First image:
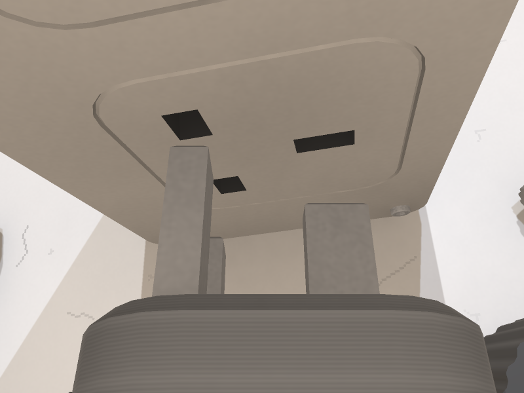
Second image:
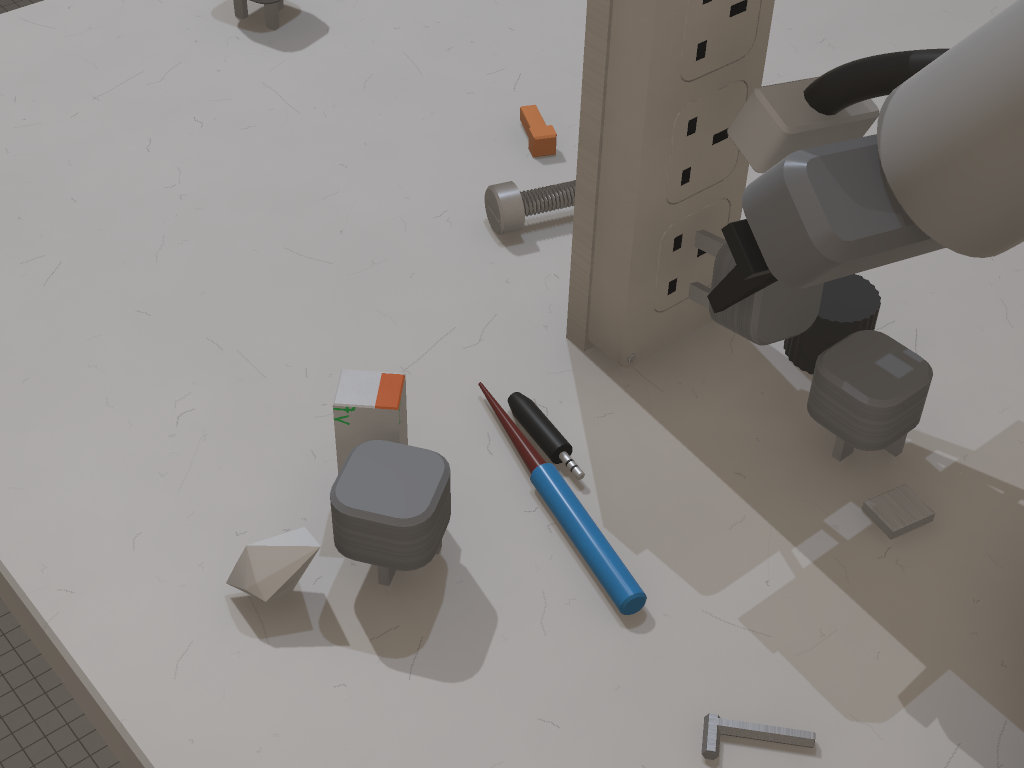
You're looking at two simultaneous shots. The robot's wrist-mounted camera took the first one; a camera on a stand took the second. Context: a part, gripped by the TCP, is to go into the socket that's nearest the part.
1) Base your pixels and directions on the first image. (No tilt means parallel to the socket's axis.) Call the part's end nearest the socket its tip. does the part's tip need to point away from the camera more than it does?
no
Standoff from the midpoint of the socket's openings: 11 mm
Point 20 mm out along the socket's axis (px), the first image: (288, 285)
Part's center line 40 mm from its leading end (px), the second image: (785, 295)

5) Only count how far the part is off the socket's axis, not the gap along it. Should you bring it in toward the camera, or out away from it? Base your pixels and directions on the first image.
Out away from it
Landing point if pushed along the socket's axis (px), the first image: (269, 135)
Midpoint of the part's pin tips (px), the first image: (276, 208)
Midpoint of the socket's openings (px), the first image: (273, 150)

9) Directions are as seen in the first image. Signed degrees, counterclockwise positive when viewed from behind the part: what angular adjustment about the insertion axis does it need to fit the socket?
+11
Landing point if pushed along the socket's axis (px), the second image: (693, 246)

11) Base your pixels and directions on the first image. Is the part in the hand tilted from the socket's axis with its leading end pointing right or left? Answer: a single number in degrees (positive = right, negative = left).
4

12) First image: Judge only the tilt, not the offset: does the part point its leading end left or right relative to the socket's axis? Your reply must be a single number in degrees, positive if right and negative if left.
4
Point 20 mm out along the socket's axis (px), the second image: (727, 280)
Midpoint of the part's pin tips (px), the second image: (712, 259)
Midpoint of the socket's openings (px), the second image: (691, 256)
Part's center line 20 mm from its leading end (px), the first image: (279, 368)

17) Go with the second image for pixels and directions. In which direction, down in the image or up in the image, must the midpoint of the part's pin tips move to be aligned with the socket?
Down
